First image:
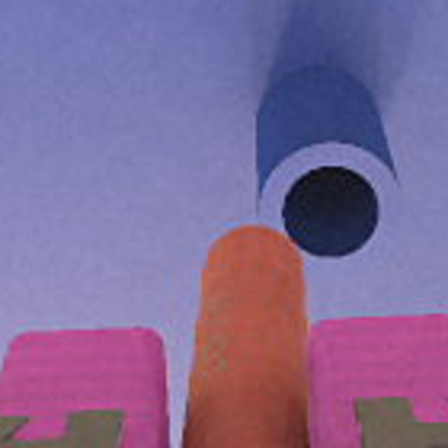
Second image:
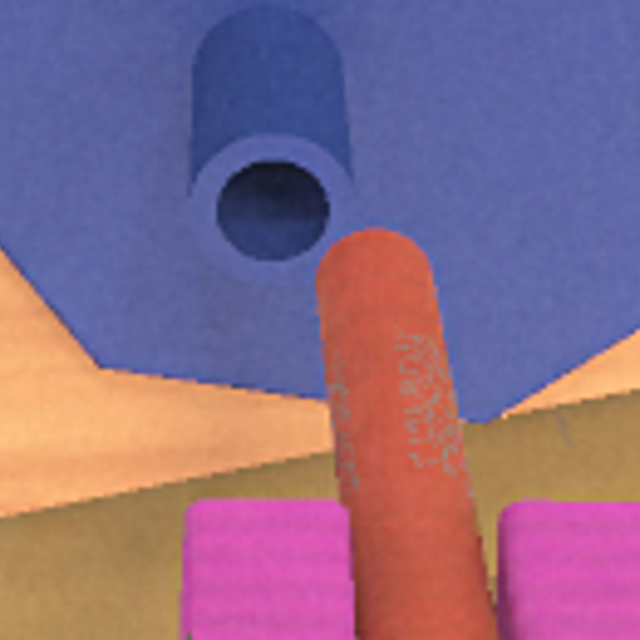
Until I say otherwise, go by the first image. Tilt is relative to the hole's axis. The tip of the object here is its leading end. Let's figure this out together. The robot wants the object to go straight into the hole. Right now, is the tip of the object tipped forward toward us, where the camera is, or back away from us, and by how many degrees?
Back away from us, 2.4 degrees.

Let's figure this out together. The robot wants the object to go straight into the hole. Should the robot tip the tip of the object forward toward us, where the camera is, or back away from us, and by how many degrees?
Forward toward us, 2.4 degrees.

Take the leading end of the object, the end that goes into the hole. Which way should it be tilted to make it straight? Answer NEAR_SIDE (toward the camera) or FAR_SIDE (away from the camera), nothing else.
NEAR_SIDE

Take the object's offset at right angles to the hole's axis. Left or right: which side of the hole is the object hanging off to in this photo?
left

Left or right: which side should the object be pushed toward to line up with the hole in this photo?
right
